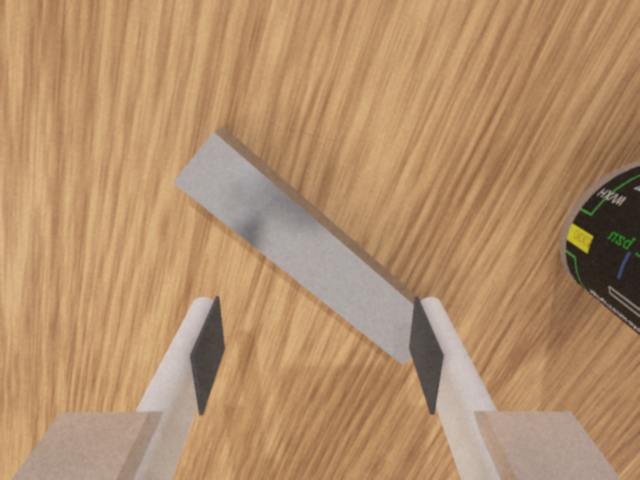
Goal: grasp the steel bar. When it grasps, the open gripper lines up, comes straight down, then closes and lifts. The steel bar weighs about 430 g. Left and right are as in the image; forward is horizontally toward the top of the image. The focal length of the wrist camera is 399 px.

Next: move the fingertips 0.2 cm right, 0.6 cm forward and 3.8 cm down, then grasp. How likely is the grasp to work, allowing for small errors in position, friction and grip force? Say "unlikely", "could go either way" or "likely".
could go either way

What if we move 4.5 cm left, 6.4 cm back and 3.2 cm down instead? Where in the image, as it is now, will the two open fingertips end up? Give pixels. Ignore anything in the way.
(157, 395) and (293, 395)

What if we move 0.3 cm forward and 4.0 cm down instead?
(241, 263) and (392, 263)

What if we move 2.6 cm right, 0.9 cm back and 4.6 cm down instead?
(301, 281) and (443, 281)

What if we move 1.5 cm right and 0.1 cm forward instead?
(266, 320) and (456, 320)

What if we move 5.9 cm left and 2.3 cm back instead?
(70, 375) and (248, 375)

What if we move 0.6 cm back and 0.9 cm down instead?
(229, 323) and (405, 323)

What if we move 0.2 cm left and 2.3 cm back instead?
(223, 375) and (400, 375)
